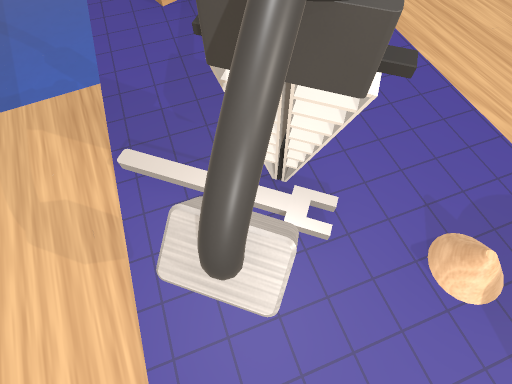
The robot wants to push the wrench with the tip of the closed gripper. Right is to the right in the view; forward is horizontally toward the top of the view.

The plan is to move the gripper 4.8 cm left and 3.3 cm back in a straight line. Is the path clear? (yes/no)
no
